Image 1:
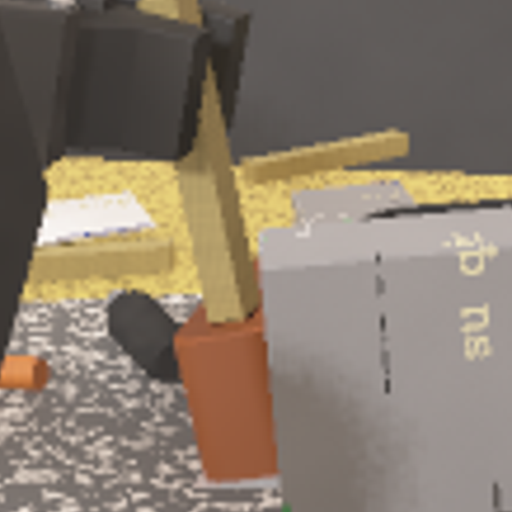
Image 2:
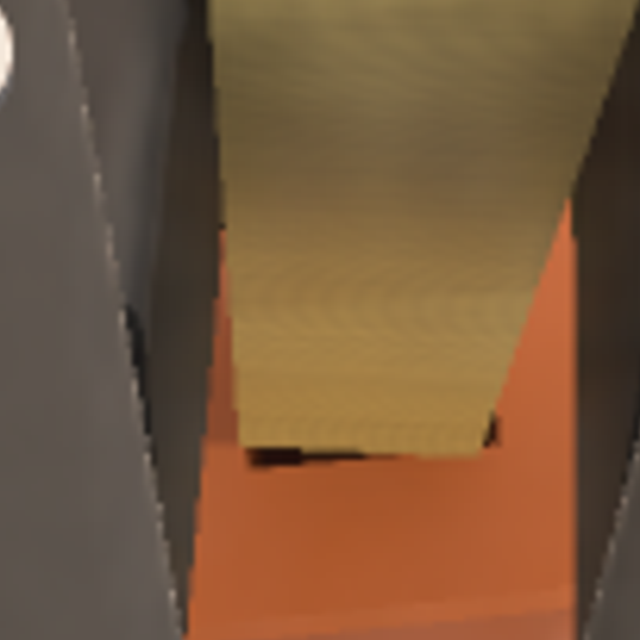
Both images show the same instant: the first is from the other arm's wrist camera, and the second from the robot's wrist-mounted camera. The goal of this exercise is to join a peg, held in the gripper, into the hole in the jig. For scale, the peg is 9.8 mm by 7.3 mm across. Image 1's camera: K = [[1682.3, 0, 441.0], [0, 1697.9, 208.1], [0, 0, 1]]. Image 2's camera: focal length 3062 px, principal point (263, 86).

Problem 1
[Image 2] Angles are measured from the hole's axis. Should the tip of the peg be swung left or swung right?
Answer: It should be swung right.
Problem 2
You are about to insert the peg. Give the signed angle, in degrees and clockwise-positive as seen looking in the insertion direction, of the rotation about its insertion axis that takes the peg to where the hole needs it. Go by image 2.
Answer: -9°
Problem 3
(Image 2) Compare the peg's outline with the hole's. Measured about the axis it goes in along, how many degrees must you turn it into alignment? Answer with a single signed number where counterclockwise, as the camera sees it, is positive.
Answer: +9 degrees
